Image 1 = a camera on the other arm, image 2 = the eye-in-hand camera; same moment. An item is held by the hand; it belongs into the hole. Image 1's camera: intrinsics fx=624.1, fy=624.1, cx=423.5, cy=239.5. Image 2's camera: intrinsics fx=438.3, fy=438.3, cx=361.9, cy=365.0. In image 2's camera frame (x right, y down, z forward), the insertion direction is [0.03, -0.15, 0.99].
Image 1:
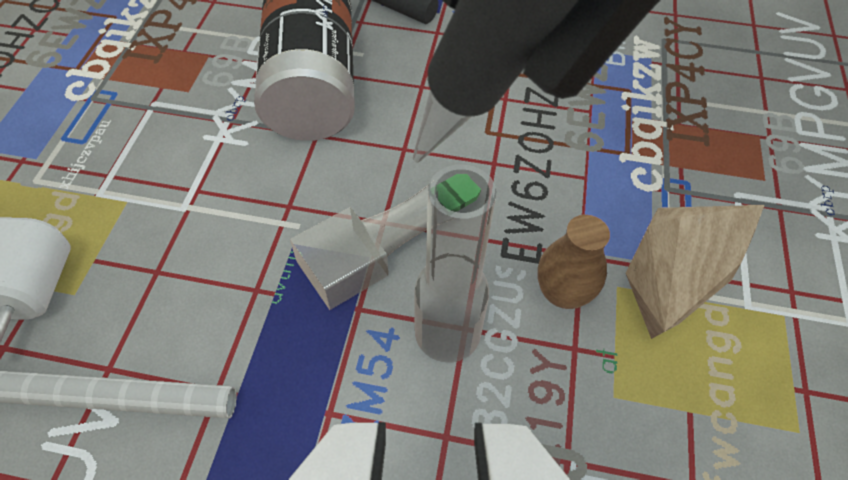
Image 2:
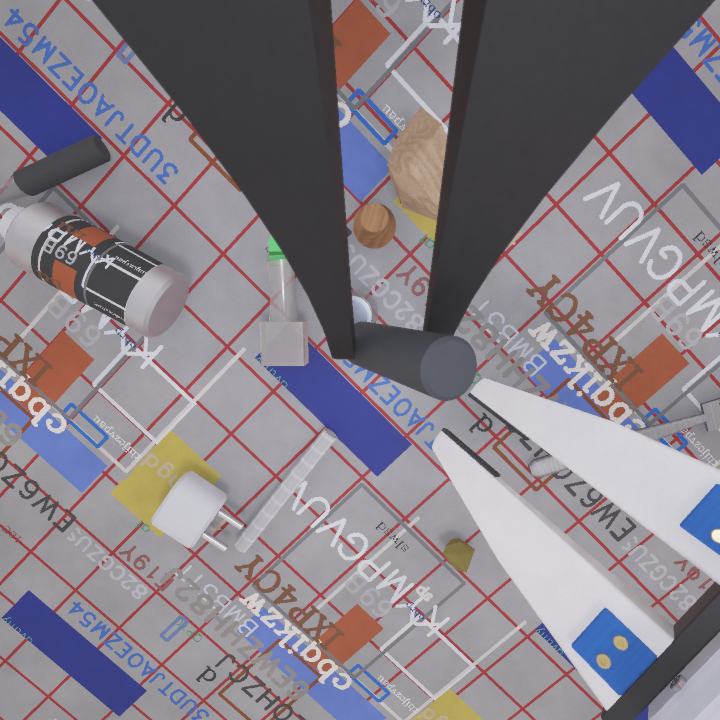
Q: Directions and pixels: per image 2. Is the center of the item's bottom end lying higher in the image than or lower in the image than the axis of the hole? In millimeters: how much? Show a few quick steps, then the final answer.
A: Tip at (324,332), hole at (351,316)
Gap along the axis ≈ 6.5 mm
Pushed straight in, it lands at (326,331)
Its miss has a component of 15.4 px toward the bottom of the picture
Scale that way ≈ 2.32 px/mm
Offset = 15.4 / 2.32 = 6.6 mm
Final answer: Lower, 6.6 mm
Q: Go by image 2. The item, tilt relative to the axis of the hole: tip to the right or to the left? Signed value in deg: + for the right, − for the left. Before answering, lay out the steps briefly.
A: Tip at (324,332)
50 mm back along its center line: (371,346)
If it were straight, that would be at (306,345)
The difference has a component of 63.9 px to the right
At about 3.22 px/mm, that's 63.9 / 3.22 = 19.8 mm
Its tail end leans asin(19.8 / 50) = 23° that way, so its tip points to the left
Final answer: -23
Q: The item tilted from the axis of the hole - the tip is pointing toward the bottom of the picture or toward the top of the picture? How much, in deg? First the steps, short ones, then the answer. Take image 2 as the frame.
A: Tip at (324,332)
50 mm back along its center line: (371,346)
If it were straight, that would be at (306,345)
The difference has a component of 2.1 px toward the bottom of the picture
At about 3.21 px/mm, that's 2.1 / 3.21 = 0.7 mm
Its tail end leans asin(0.7 / 50) = 1° that way, so its tip points toward the top of the picture
Final answer: Up, 1°
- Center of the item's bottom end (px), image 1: (417,158)
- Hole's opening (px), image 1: (462,190)
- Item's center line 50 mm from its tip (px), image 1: (477,60)
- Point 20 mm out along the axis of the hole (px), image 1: (467,137)
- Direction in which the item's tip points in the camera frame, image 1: [-0.22, 0.22, 0.95]
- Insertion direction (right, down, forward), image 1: [-0.01, 0.55, 0.84]
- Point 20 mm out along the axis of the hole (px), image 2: (348,318)
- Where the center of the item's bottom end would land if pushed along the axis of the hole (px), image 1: (417,174)
